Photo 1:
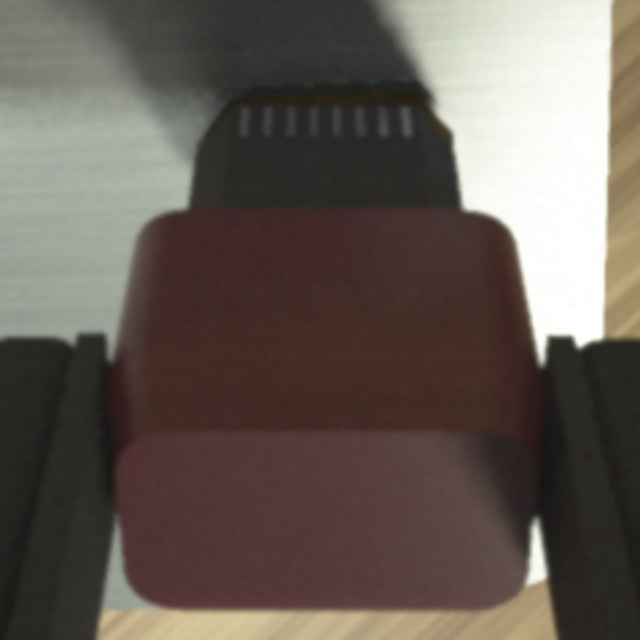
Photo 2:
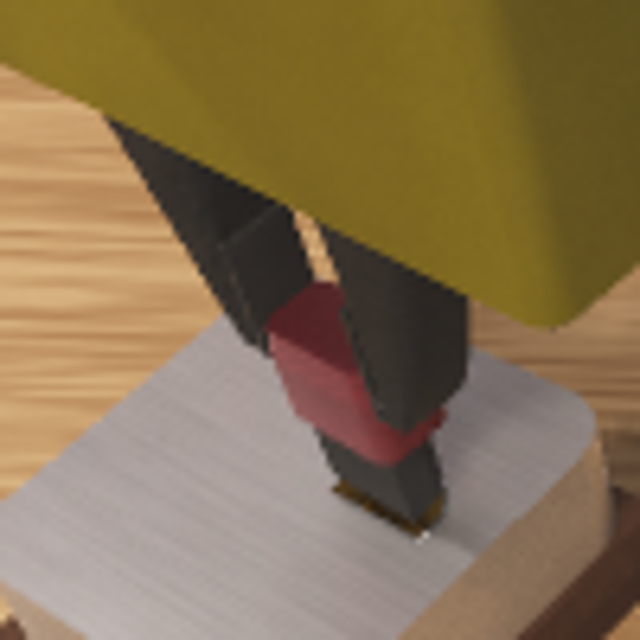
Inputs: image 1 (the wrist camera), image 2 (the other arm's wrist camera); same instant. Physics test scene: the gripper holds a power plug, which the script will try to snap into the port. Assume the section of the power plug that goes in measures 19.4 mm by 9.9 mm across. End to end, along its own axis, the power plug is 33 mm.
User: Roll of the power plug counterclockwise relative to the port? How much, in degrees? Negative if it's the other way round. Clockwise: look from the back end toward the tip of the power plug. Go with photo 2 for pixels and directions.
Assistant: -3

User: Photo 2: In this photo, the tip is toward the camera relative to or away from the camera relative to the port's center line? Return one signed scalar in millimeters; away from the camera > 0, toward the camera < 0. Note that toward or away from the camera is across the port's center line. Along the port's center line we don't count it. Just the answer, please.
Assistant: 0.4

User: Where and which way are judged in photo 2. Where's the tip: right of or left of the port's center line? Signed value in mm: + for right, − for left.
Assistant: 0.7

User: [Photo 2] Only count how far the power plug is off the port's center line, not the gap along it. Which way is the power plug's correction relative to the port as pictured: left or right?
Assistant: Left
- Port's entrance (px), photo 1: (325, 150)
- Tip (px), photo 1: (325, 161)
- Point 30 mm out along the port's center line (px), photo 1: (326, 459)
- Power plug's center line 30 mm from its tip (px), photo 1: (326, 485)
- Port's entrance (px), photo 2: (393, 493)
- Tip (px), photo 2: (393, 479)
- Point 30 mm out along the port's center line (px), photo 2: (343, 355)
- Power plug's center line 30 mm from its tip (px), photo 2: (343, 339)
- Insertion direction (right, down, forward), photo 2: [0.20, 0.62, 0.76]
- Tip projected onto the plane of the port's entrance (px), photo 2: (397, 490)
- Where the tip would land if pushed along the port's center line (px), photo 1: (325, 140)

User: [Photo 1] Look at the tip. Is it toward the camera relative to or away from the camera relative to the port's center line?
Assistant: Toward

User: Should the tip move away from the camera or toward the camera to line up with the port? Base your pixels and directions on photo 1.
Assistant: Away
